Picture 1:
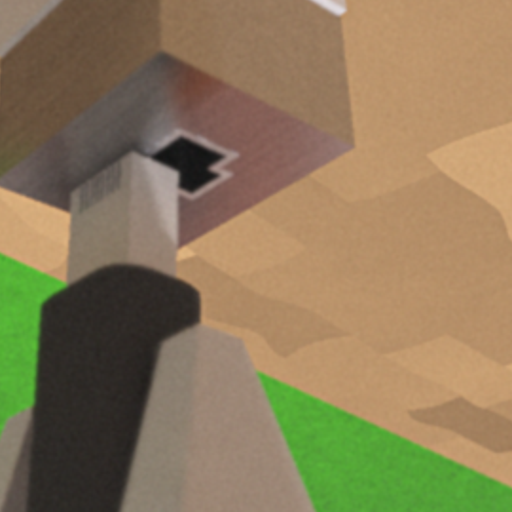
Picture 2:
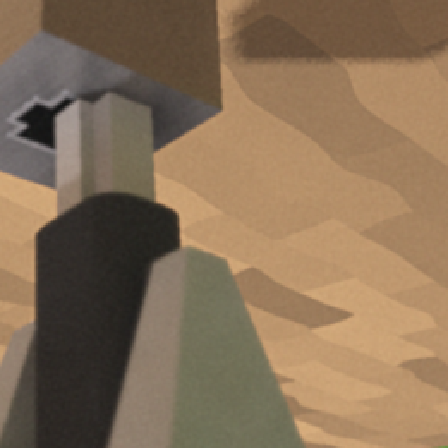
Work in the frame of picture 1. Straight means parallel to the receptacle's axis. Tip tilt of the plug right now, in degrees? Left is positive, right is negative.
-2°
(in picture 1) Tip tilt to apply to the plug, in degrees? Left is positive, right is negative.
+2°
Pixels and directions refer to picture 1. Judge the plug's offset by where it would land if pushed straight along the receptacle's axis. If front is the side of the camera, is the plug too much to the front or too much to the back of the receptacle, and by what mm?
Too much to the back, 1.8 mm.
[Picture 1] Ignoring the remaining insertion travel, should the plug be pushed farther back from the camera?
No.
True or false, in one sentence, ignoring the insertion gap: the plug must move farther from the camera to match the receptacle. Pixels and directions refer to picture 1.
False, it must not move farther from the camera.
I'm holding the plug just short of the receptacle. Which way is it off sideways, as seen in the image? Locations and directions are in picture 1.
Left.
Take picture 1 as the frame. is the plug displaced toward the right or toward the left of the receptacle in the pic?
toward the left
